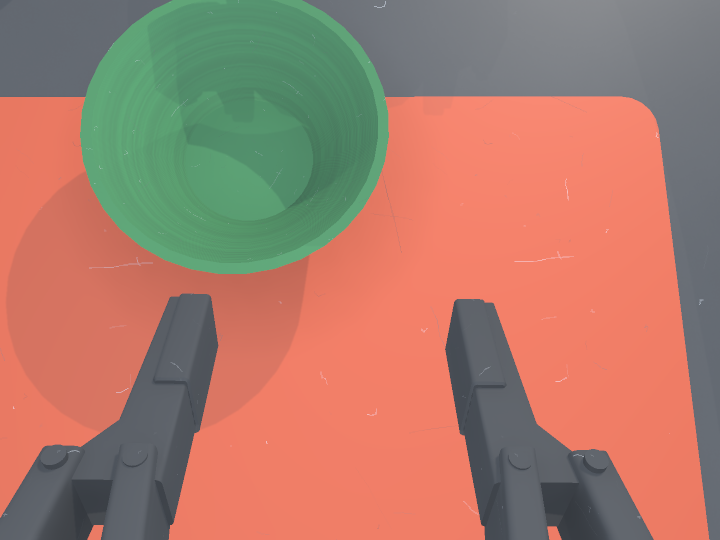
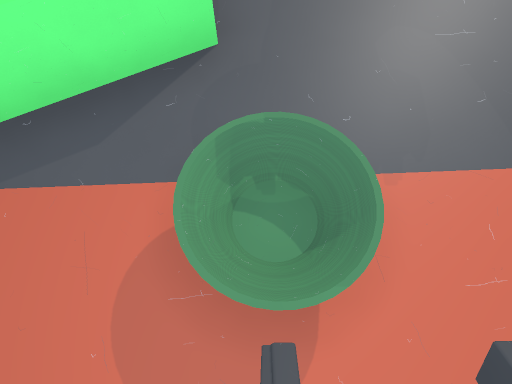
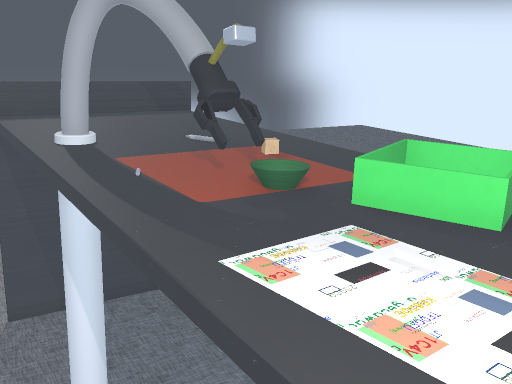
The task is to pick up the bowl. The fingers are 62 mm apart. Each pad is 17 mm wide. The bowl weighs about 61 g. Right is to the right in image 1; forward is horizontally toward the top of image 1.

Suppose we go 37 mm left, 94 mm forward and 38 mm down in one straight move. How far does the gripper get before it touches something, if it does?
About 57 mm
